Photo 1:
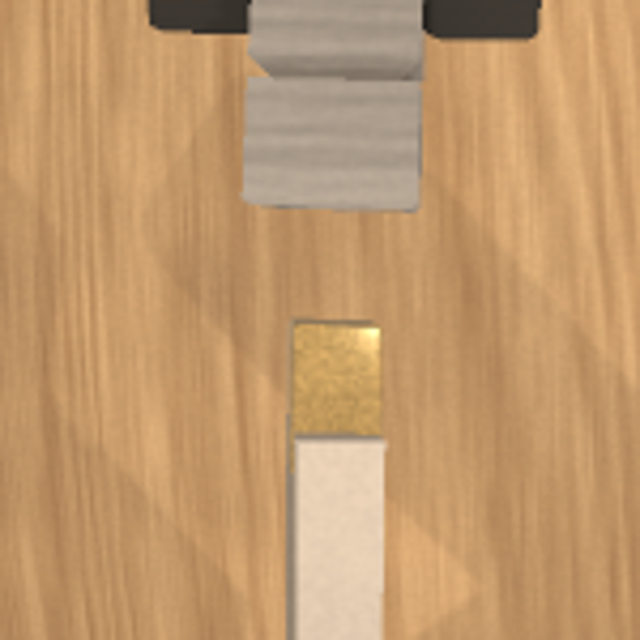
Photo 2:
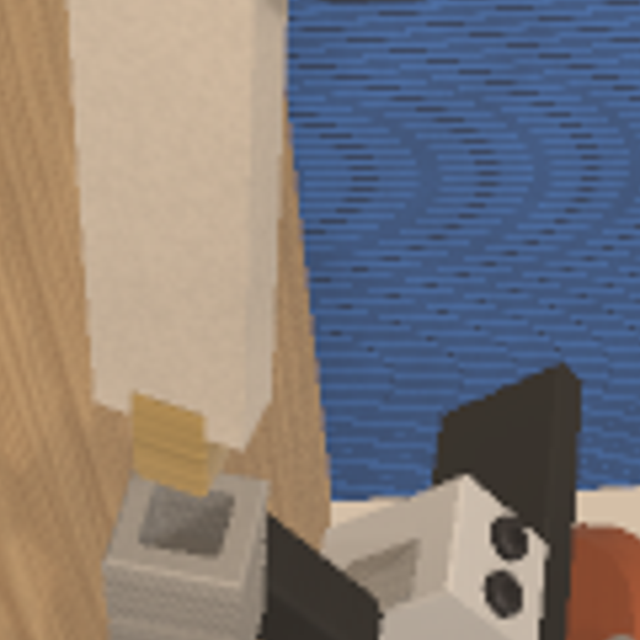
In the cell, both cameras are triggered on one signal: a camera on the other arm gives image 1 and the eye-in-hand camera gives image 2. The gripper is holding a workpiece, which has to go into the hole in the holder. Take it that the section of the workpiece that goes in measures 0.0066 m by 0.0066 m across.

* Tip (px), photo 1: (334, 322)
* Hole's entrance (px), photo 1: (336, 208)
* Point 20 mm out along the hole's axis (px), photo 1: (331, 469)
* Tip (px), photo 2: (184, 460)
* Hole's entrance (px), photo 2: (186, 518)
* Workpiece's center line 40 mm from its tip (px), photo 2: (178, 92)
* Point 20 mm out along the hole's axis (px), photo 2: (183, 372)
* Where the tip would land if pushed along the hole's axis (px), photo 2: (185, 519)
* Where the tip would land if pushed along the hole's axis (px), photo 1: (337, 208)

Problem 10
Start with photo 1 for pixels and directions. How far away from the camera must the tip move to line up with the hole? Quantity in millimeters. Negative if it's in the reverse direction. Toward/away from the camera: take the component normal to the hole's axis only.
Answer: -0.1
